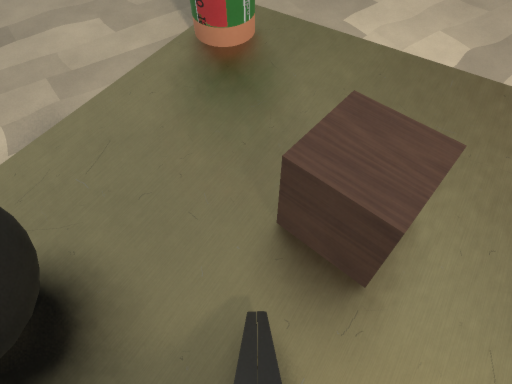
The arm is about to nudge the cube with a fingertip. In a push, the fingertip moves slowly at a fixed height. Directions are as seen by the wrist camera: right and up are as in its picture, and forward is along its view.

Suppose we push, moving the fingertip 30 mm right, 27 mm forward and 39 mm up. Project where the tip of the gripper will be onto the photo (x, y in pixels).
(322, 212)

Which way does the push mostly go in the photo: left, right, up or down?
up

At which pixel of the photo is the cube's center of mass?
(359, 189)

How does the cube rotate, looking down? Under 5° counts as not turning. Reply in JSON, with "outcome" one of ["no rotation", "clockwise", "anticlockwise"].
{"outcome": "clockwise"}

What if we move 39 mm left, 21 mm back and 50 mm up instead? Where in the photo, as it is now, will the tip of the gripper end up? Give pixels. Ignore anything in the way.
(133, 186)
